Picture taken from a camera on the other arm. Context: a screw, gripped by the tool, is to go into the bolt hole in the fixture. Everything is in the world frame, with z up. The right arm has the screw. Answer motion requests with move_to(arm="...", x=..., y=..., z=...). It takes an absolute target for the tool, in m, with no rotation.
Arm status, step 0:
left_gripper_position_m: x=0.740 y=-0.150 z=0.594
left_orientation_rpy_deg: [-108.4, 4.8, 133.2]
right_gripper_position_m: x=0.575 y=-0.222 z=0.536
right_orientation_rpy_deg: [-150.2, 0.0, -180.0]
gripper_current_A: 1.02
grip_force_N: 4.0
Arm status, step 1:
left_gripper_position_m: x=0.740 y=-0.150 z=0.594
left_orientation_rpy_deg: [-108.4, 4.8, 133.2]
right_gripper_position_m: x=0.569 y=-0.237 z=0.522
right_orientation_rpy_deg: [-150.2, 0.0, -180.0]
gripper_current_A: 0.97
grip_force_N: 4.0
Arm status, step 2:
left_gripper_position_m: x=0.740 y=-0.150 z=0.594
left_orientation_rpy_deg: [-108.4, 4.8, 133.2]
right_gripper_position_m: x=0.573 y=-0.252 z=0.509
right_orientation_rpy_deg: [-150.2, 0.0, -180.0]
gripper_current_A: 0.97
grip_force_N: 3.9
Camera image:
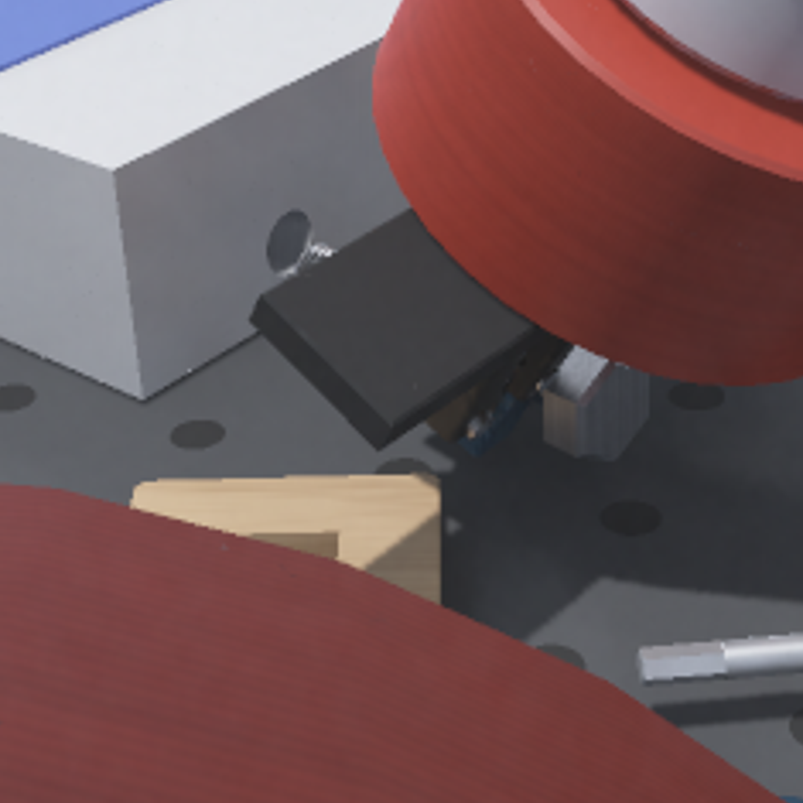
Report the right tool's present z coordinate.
0.509 m
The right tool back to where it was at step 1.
move_to(arm="right", x=0.569, y=-0.237, z=0.522)
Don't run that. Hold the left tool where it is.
move_to(arm="left", x=0.740, y=-0.150, z=0.594)
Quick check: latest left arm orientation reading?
[-108.4, 4.8, 133.2]
